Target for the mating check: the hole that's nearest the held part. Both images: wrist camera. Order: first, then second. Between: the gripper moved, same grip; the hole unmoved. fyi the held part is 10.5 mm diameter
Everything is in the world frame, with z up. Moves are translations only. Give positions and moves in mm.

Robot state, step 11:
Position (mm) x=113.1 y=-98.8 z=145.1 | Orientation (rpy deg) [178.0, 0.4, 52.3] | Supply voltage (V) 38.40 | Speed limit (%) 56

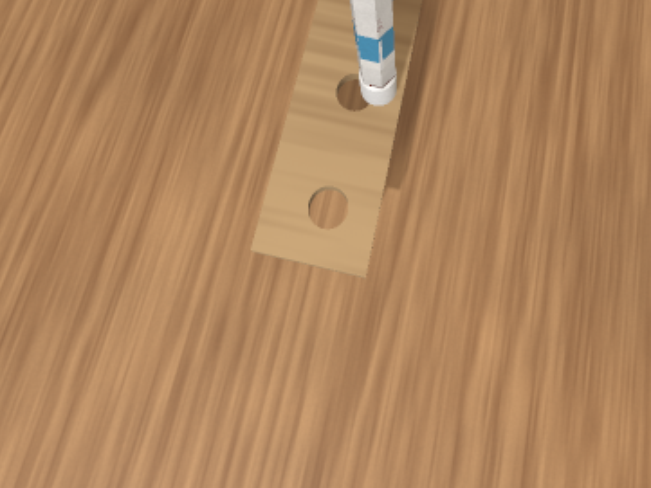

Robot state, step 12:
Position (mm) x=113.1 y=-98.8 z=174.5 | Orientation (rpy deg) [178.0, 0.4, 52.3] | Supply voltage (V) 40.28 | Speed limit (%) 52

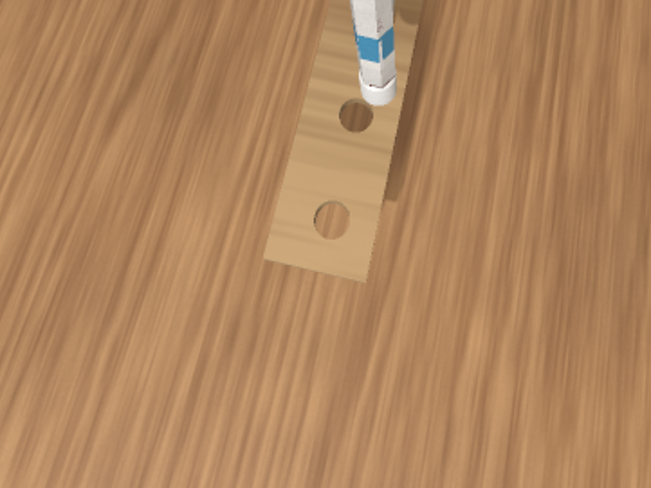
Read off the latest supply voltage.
40.28 V
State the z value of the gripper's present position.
174.5
